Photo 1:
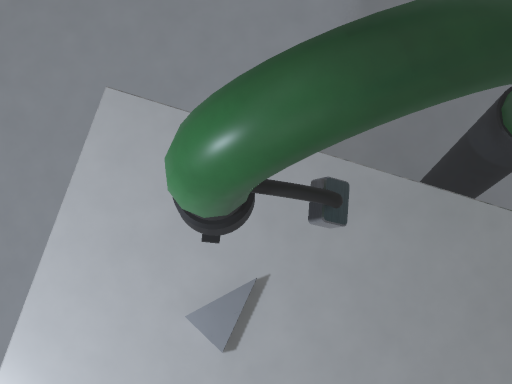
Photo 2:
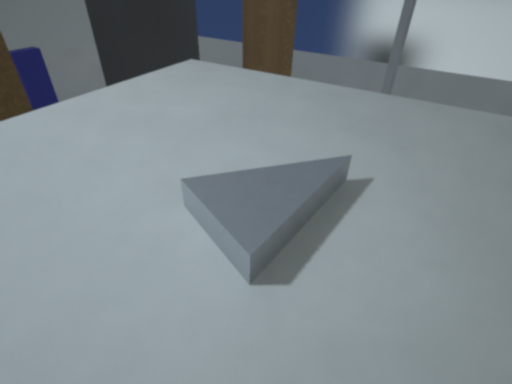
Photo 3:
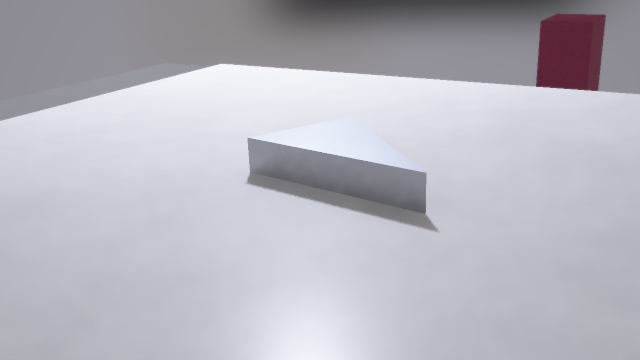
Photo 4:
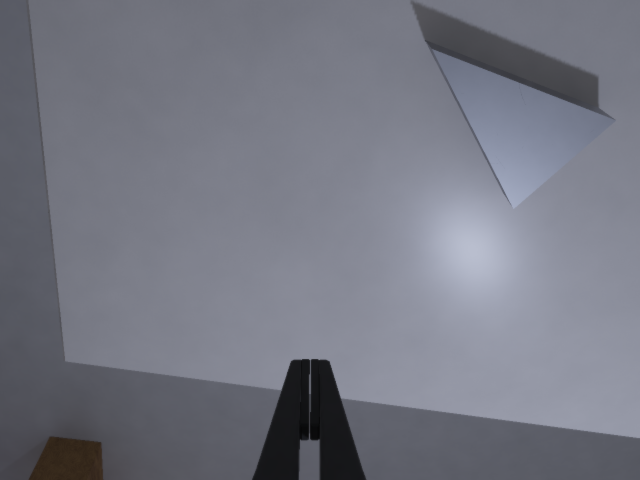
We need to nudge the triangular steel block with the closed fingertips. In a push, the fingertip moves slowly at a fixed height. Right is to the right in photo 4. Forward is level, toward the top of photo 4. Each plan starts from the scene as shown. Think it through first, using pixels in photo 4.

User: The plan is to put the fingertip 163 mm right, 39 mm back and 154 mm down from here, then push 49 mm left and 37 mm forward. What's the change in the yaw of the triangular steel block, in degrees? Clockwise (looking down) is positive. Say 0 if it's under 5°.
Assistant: Center of mass: (516, 124)
Path: (601, 199) to (531, 138)
The line of the push goes through the center of mass.
That leaves almost no lever to turn it.
Answer: 0

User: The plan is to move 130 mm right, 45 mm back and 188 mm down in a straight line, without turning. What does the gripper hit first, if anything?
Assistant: Path of the gripper's tip: (310, 366) to (519, 180)
Height above the table: 159 mm to -29 mm
After 179 mm, a finger hits the triangular steel block at (509, 200).
Answer: The triangular steel block

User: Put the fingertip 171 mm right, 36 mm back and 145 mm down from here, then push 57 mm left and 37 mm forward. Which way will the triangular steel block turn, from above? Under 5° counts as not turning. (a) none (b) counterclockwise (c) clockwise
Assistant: Center of mass: (516, 124)
Path: (624, 203) to (537, 140)
The line of the push goes through the center of mass.
That leaves almost no lever to turn it.
Answer: a

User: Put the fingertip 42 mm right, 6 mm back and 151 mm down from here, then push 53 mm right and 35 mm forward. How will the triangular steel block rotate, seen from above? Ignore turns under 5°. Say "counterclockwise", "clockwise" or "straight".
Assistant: Center of mass: (516, 124)
Path: (393, 149) to (509, 81)
Looking along the push, its line passes 22 mm left of the center of mass.
Pushing on the left turns it clockwise.
Answer: clockwise

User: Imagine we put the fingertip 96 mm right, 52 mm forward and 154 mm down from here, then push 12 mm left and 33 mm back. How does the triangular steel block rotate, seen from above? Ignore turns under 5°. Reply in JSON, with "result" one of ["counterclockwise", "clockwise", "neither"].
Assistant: Center of mass: (516, 124)
Path: (518, 28) to (479, 99)
Looking along the push, its line passes 22 mm right of the center of mass.
Pushing on the right turns it counterclockwise.
Answer: {"result": "counterclockwise"}

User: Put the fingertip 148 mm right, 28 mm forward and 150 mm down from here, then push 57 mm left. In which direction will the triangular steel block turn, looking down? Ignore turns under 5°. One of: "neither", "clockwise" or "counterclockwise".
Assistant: Center of mass: (516, 124)
Path: (618, 84) to (500, 84)
Looking along the push, its line passes 20 mm right of the center of mass.
Pushing on the right turns it counterclockwise.
Answer: counterclockwise

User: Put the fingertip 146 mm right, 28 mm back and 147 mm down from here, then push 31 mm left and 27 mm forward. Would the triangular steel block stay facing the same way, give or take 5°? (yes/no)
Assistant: Center of mass: (516, 124)
Path: (581, 188) to (536, 142)
Looking along the push, its line passes 1 mm right of the center of mass.
That leaves almost no lever to turn it.
Answer: yes

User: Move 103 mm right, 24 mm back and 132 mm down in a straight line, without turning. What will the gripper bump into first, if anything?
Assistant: Path of the gripper's tip: (310, 366) to (513, 195)
Height above the table: 159 mm to 27 mm
Nothing is in the way.
Answer: Nothing
